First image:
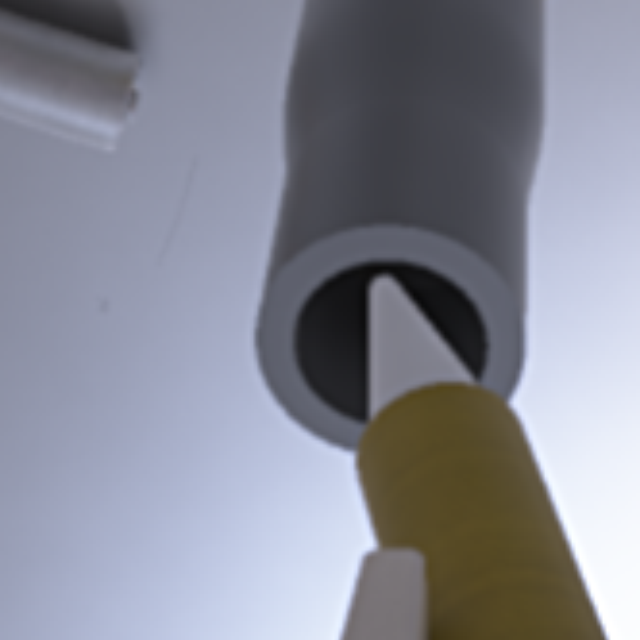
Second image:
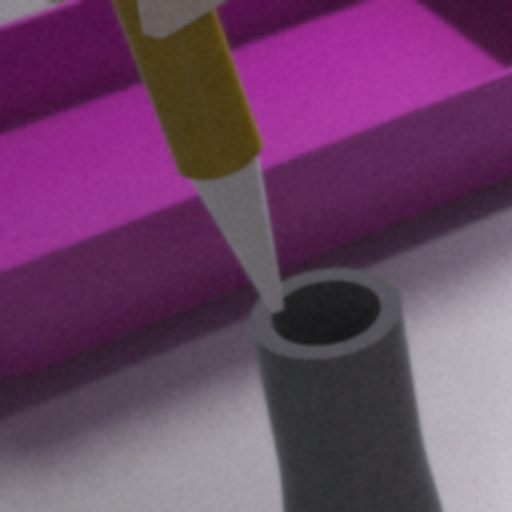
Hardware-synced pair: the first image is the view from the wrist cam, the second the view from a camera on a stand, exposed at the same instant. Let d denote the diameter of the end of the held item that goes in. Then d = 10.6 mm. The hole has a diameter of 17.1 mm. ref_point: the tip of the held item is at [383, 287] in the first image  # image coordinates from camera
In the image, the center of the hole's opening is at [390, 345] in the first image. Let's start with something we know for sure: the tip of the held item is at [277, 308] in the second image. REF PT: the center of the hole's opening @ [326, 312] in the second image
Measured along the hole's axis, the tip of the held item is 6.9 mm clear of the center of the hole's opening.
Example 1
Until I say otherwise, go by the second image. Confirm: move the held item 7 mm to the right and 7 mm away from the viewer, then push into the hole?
Not yet. Tilt the held item's tail end 8.5° to the right and 9.5° toward the viewer, pivoting on its tip. Then make that move, and slide it straight in.
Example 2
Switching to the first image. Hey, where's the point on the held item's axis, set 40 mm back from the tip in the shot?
[479, 566]
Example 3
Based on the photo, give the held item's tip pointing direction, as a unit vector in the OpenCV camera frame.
[-0.22, -0.53, 0.82]
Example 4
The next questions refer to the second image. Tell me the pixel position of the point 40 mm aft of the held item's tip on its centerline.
[187, 68]
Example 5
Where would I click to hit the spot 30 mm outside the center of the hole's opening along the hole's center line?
[296, 148]
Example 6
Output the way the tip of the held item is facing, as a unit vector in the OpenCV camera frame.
[0.23, 0.83, 0.50]
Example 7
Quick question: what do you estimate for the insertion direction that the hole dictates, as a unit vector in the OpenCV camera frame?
[0.05, 0.78, 0.62]
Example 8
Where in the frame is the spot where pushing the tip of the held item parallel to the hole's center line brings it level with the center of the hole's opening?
[284, 345]
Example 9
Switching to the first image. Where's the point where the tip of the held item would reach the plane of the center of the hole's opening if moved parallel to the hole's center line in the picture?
[388, 247]
